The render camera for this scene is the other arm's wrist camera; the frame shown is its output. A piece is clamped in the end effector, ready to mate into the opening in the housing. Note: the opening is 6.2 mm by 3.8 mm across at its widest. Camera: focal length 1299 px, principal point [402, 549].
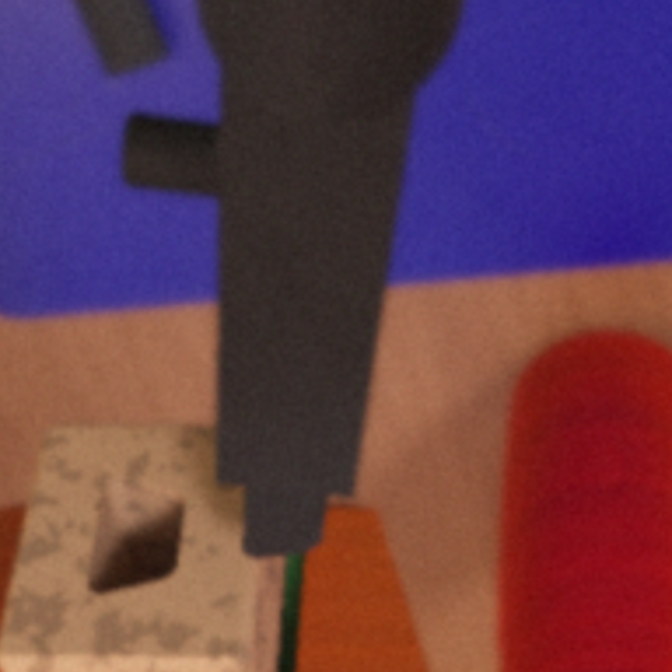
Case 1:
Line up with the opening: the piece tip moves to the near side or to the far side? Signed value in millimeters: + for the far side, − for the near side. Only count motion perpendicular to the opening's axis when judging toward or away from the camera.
2.3
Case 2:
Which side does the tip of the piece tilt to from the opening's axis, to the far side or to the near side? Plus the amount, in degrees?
Far side, 2°
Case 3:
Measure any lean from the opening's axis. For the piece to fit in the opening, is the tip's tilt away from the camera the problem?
Yes
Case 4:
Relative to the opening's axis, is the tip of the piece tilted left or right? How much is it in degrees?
Left, 8°
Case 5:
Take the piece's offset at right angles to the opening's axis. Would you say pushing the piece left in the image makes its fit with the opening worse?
No
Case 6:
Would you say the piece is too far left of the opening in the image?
No
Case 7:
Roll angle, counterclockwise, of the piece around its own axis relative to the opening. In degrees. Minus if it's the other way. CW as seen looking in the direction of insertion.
-2
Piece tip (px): [286, 517]
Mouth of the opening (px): [138, 534]
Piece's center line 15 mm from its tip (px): [309, 246]
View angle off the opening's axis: 37°
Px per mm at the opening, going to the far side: 18.5
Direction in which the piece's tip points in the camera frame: [-0.12, 0.56, 0.82]
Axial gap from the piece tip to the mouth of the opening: 2.0 mm
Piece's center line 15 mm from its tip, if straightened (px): [244, 244]
